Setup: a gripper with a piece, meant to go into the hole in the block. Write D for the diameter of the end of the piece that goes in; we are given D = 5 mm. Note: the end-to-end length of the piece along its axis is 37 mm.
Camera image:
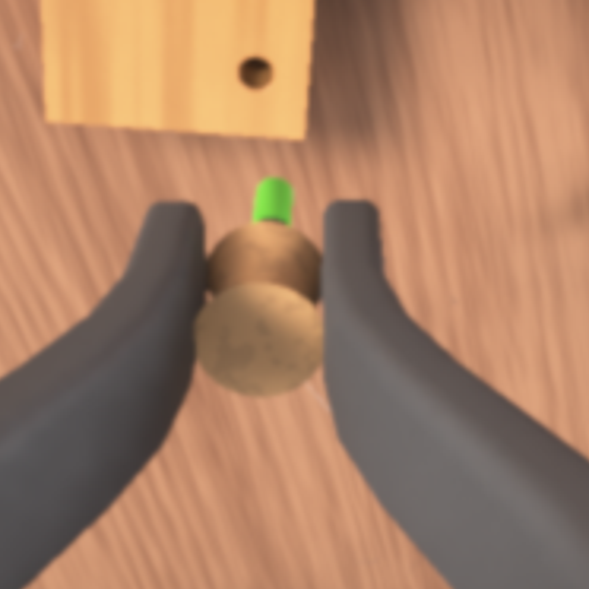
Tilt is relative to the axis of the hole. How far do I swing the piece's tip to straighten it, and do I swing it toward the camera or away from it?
3°, toward the camera
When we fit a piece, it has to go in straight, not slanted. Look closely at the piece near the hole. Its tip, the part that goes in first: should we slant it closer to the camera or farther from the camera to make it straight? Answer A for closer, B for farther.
A
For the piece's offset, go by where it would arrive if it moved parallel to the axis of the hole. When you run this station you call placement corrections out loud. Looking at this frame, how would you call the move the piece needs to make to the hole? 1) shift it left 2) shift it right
1
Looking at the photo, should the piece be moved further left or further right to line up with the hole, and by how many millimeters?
Further left, 5.2 mm
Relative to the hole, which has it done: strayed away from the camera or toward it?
away
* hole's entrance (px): (256, 74)
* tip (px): (274, 192)
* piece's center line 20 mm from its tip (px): (267, 264)
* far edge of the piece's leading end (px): (272, 208)
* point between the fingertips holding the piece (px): (265, 254)
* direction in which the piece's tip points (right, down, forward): [-0.01, -0.39, 0.92]
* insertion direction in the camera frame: [0.00, -0.44, 0.90]
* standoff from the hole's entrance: 28.5 mm
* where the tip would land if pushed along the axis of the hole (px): (284, 107)
